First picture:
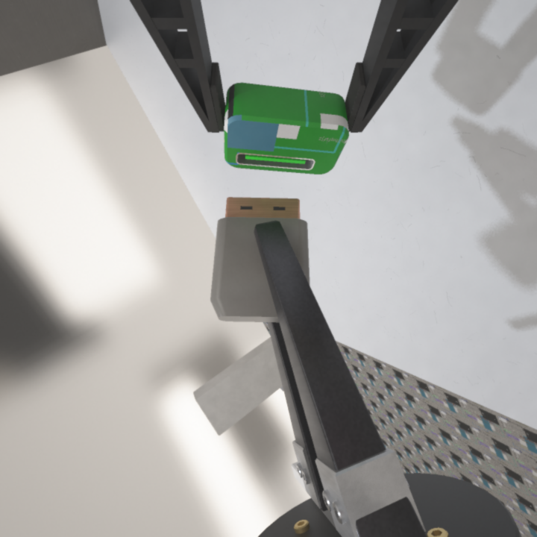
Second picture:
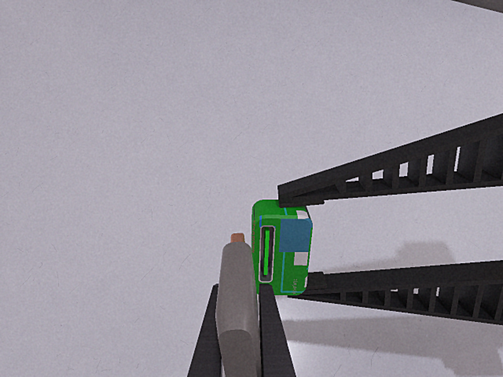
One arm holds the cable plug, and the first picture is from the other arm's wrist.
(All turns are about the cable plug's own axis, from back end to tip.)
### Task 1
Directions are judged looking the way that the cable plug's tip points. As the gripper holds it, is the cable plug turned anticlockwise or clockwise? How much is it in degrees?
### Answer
Anticlockwise, 7 degrees
